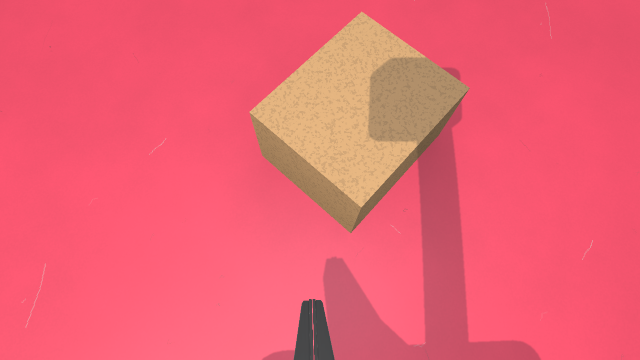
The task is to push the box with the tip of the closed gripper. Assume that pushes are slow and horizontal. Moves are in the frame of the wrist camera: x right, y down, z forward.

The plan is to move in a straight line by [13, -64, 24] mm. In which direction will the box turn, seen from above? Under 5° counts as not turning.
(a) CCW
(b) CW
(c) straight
c

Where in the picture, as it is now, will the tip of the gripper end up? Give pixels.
[349, 112]

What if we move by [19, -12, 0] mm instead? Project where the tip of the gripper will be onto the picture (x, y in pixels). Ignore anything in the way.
[375, 269]

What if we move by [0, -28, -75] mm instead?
[300, 272]

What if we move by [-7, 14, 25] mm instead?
[295, 322]
